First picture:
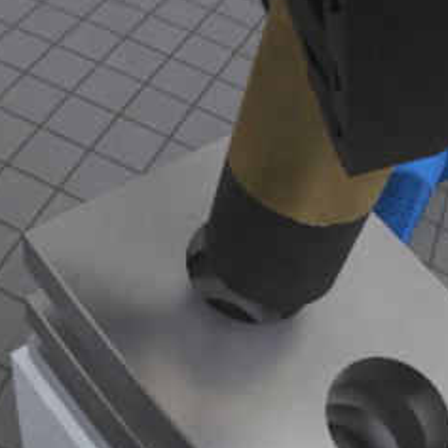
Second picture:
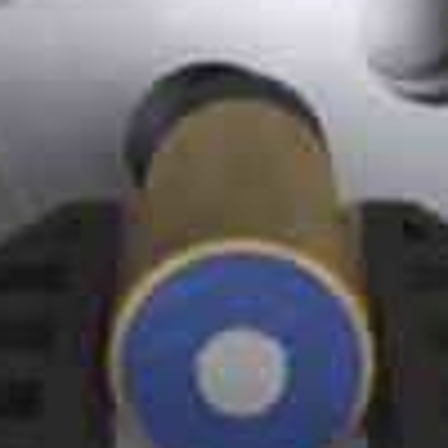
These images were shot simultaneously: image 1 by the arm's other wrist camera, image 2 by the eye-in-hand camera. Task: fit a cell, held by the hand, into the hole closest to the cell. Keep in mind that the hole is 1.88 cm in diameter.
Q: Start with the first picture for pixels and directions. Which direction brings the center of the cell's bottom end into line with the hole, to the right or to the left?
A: Left

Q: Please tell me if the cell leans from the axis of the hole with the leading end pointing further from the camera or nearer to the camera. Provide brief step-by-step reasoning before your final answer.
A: If it were straight, the cell would be seen about 39° from end-on
It's seen about 43° from end-on
Its back end leans 43 - 39 = 4° further from the camera, so its leading end points nearer to the camera
Answer: Nearer

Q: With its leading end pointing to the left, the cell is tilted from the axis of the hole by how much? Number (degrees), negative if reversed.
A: -3

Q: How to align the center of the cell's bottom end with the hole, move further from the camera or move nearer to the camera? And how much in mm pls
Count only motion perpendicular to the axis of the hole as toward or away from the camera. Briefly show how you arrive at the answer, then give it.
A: The first picture: leading end at [271, 253], hole at [251, 265]
The second picture: leading end at [241, 156], hole at [211, 145]
Let g be the gap along the axis, d the offset away from the first picture's camera, and s the offset to the right in the first picture
s ≈ 1.8 mm
In the first picture it looks 2.6 mm out along the axis: 0.61 g + 0.79 d - 0.01 s = 2.6
In the second picture it looks 2.1 mm out along the axis: 0.22 g - 0.79 d - 0.57 s = 2.1
Solving: g = 6.9 mm, d = -2.0 mm
Answer: 2.0 mm further
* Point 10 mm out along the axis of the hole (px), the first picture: [270, 223]
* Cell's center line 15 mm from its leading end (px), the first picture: [303, 170]
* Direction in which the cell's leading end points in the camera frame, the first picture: [-0.31, 0.58, 0.76]
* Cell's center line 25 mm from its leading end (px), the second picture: [241, 217]
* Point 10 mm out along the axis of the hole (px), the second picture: [218, 166]
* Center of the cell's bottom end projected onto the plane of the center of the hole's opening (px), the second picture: [235, 142]
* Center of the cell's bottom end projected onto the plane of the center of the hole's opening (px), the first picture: [257, 281]
